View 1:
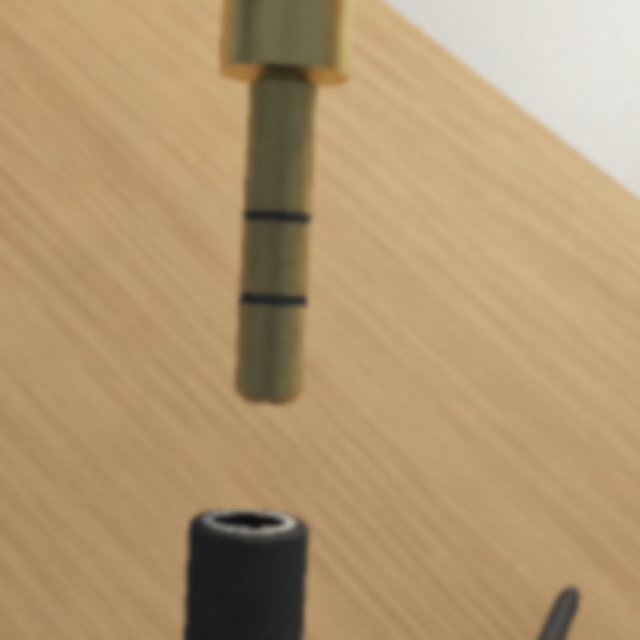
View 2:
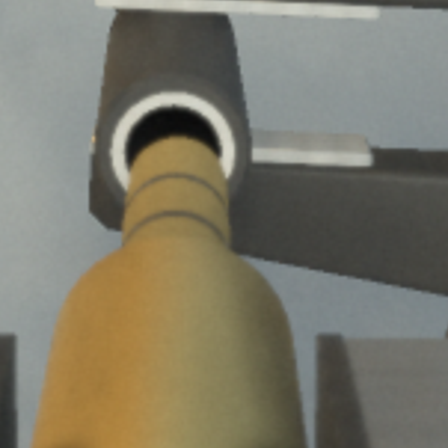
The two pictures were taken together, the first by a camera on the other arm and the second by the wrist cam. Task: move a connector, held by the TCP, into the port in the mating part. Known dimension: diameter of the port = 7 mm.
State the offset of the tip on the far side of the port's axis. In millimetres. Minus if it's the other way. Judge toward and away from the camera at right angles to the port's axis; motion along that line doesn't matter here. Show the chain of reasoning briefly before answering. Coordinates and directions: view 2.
View 2: tip at (177,181), port at (172,152)
View 1: tip at (268,401), port at (249,521)
Let g be the gap along the axis, d the offset away from view 2's camera, and s the offset to the right in view 2
s ≈ 0.3 mm
In view 2 it looks 1.9 mm out along the axis: 0.27 g + 0.96 d = 1.9
In view 1 it looks 10.9 mm out along the axis: 0.97 g - 0.01 d - 0.23 s = 10.9
Solving: g = 11.3 mm, d = -1.2 mm
Answer: -1.2

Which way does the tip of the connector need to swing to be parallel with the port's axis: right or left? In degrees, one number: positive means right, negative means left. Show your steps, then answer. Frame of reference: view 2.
Tip at (177,181)
30 mm back along its center line: (172,353)
If it were straight, that would be at (181,353)
The difference has a component of 8.6 px left
At about 20.15 px/mm, that's 8.6 / 20.15 = 0.4 mm
Its back end leans asin(0.4 / 30) = 1° that way, so its tip points right
Answer: -1

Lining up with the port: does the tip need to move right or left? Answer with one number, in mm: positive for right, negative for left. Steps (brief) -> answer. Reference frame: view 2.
Tip at (177,181), port at (172,152)
Gap along the axis ≈ 11.3 mm
Pushed straight in, it lands at (176,136)
Its miss has a component of 4.1 px right
Scale that way ≈ 14.18 px/mm
Offset = 4.1 / 14.18 = 0.3 mm
Answer: -0.3

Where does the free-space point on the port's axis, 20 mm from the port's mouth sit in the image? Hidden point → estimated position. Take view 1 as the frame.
(259,306)

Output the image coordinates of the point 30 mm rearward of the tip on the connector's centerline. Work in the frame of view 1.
(284,76)

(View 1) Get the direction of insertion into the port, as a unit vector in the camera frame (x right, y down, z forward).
[-0.05, 1.00, 0.04]

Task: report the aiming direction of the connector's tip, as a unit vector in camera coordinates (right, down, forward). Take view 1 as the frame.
[-0.05, 1.00, 0.03]

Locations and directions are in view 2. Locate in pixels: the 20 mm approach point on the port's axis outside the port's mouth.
(174,241)

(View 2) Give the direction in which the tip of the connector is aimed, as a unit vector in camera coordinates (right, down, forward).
[0.01, -0.16, 0.99]

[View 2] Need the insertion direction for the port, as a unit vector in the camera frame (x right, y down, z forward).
[0.00, -0.16, 0.99]

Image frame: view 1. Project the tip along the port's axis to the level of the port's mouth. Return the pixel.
(261,522)

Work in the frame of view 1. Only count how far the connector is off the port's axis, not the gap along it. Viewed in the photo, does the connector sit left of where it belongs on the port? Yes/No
No
